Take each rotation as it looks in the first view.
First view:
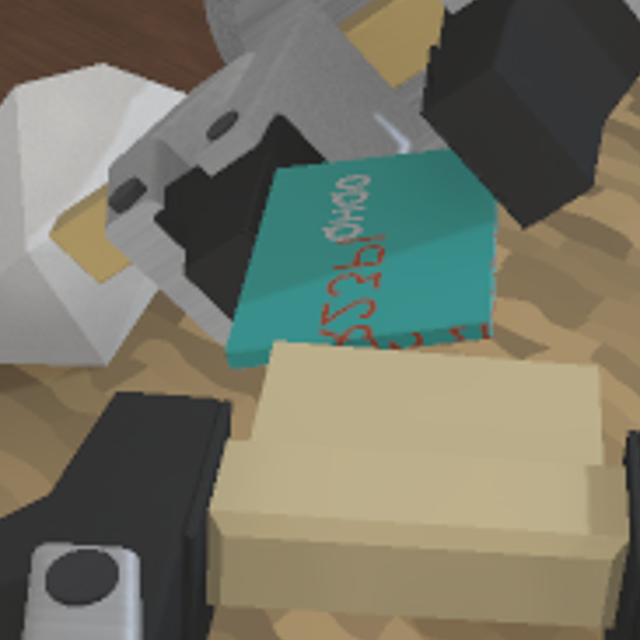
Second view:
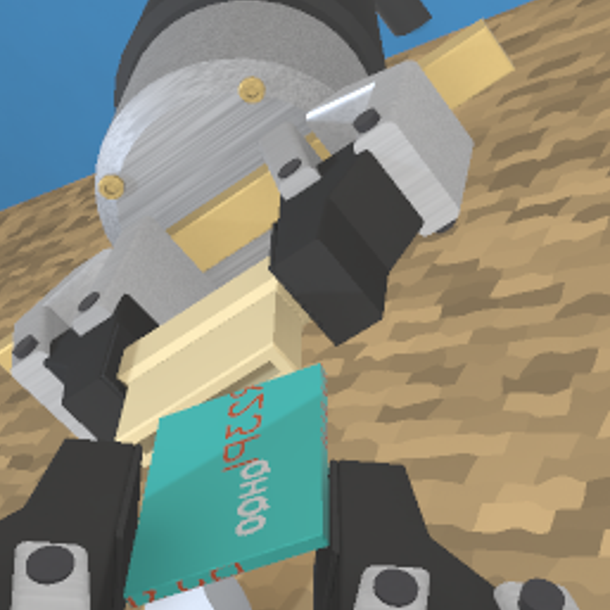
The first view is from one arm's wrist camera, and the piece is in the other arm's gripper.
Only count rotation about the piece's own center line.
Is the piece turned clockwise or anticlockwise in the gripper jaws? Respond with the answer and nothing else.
clockwise
